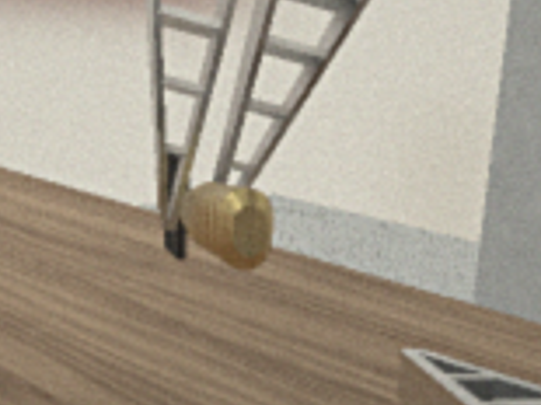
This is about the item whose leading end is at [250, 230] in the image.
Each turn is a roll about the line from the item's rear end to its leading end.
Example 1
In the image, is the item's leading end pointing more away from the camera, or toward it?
Toward
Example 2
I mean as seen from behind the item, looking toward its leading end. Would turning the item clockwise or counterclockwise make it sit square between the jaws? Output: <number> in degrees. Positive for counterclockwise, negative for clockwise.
12
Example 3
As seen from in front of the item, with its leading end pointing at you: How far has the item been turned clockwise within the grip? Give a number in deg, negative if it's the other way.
-12
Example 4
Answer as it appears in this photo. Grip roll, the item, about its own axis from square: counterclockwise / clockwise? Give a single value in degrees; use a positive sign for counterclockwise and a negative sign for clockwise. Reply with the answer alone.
12
